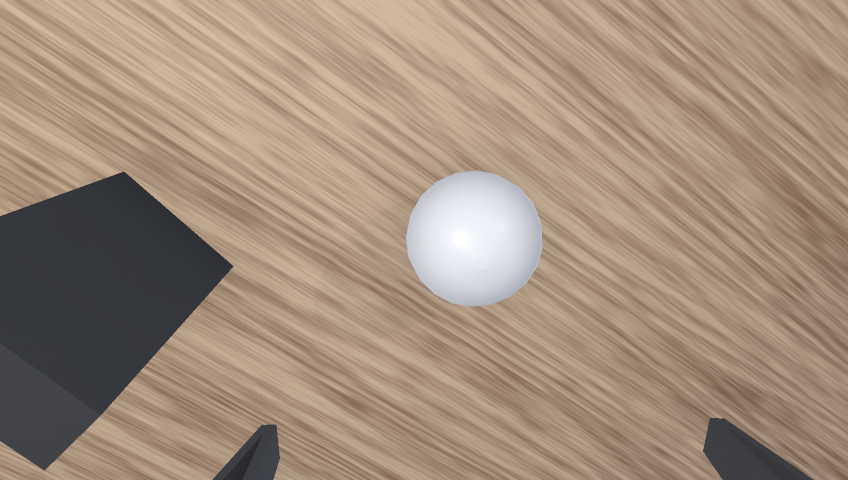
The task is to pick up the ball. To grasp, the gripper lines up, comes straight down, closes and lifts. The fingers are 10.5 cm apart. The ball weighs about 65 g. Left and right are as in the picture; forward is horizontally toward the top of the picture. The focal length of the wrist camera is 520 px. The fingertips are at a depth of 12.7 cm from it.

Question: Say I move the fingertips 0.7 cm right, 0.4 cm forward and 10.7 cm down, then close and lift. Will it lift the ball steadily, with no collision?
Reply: Yes

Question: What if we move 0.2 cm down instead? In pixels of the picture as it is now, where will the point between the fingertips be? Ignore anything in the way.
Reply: [493, 433]

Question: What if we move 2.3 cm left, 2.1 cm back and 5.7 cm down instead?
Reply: [402, 380]

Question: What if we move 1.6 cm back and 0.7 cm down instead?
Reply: [487, 467]

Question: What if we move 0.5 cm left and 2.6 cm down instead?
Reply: [463, 378]

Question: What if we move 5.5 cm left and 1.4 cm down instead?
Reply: [280, 405]

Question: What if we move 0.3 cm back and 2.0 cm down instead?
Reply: [483, 398]

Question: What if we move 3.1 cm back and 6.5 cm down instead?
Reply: [464, 390]

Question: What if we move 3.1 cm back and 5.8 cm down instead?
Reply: [466, 402]
